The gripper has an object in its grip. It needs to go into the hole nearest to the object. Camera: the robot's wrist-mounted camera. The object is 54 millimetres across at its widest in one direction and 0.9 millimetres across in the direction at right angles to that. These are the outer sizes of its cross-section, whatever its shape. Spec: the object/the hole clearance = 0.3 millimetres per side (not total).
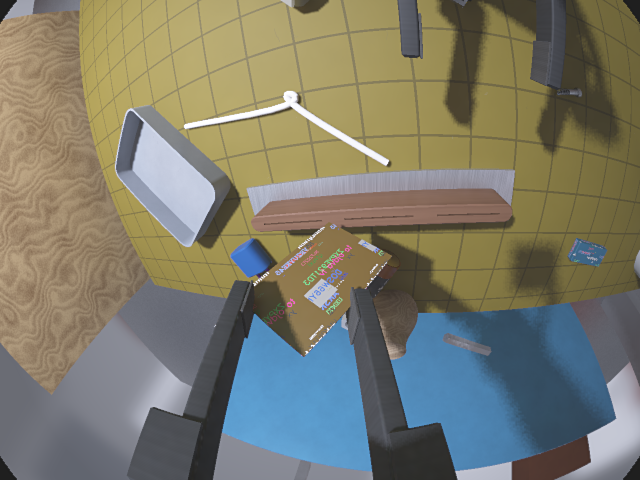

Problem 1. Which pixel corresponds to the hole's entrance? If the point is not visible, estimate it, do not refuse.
(378,217)
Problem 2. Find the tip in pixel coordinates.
(359,238)
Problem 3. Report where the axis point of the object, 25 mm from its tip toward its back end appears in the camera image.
(337,259)
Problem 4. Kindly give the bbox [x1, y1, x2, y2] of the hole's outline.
[345, 215, 412, 220]
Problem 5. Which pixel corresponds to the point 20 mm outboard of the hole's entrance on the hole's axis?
(377,230)
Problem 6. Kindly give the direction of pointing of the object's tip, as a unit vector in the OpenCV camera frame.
[0.65, -0.55, 0.52]
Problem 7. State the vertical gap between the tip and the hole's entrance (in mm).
24
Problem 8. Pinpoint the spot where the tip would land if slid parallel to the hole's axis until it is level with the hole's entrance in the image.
(362,222)
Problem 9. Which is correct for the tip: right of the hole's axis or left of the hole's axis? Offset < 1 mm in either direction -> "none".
left
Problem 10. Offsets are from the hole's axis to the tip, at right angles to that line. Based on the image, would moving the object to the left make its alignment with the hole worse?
Yes
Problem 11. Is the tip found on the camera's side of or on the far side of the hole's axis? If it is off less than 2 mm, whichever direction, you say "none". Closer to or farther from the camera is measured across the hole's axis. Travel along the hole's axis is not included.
far side
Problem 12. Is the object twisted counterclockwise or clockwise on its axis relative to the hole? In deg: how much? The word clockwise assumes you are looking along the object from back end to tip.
15° clockwise
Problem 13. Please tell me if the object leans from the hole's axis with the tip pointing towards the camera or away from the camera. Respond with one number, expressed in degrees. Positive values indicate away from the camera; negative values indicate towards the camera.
-12
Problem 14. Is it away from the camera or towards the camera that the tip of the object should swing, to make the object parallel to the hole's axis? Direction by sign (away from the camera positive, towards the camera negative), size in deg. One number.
12
